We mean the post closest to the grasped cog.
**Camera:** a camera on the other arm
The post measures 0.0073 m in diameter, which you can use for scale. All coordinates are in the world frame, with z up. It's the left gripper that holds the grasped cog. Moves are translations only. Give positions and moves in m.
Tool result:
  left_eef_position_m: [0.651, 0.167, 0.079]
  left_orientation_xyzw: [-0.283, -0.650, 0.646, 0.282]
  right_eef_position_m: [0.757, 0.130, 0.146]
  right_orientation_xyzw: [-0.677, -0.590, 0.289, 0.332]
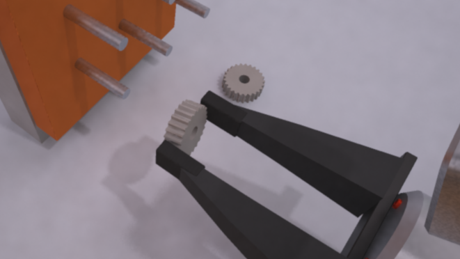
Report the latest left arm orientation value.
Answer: [-0.283, -0.650, 0.646, 0.282]
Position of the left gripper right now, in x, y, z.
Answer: [0.651, 0.167, 0.079]
